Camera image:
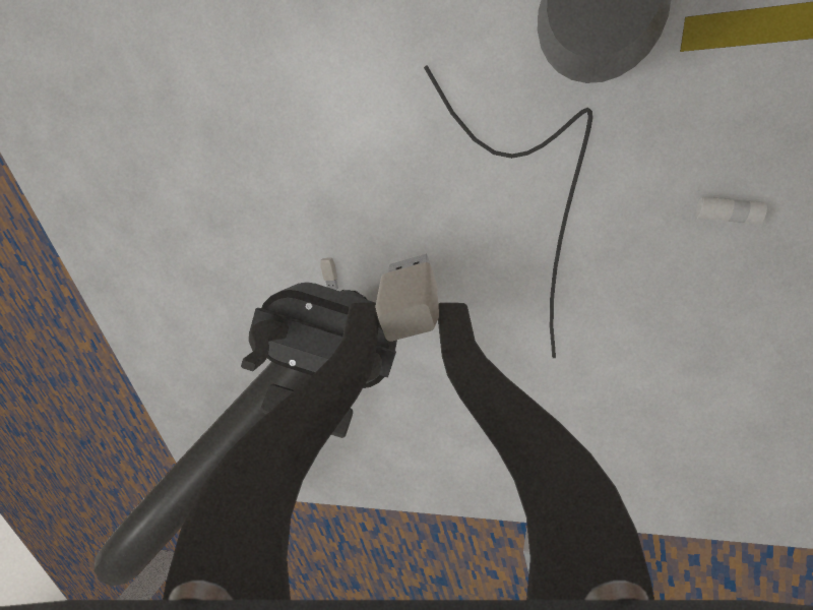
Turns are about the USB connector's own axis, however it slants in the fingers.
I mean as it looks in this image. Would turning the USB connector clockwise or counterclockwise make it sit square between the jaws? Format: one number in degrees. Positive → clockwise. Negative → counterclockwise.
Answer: 17
